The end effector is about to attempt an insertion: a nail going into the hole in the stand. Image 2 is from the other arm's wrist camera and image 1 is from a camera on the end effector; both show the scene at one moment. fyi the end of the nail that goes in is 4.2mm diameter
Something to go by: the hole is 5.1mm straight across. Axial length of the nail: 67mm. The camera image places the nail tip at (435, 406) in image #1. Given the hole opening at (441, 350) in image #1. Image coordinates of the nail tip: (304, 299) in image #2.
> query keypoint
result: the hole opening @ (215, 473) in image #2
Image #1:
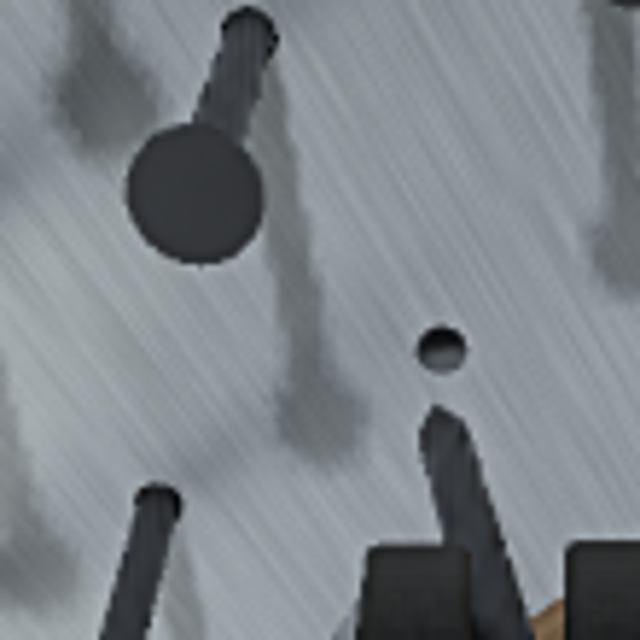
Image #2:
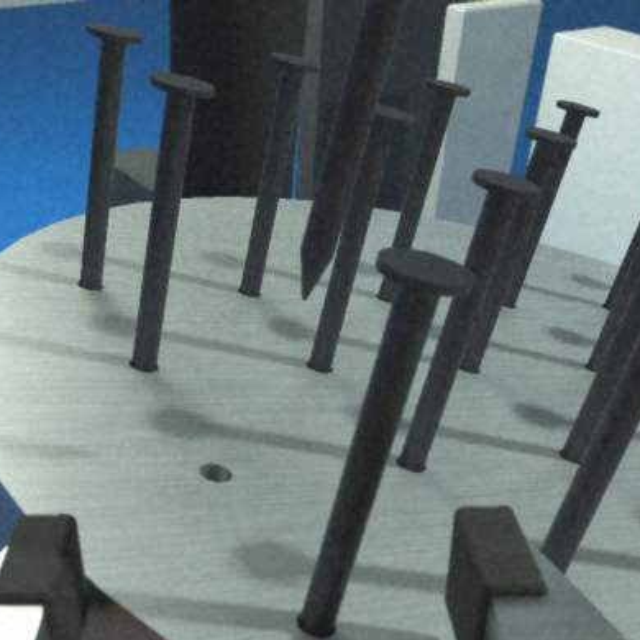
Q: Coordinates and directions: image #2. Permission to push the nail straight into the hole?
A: No. Tilt the nail's tail end 6° further from the camera, pivoting on its tip. Shift the nail 0.67 cm to the left and 0.06 cm nearer to the camera. Then guide it straight in.
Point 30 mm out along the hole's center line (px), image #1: (445, 494)
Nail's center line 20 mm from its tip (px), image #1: (466, 514)
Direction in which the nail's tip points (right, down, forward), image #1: [-0.15, -0.53, 0.84]
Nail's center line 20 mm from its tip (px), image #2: (348, 139)
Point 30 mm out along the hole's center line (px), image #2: (256, 268)
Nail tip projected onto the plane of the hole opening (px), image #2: (261, 481)
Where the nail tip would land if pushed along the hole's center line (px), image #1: (433, 284)
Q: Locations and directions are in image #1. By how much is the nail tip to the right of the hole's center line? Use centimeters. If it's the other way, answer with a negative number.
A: -0.07
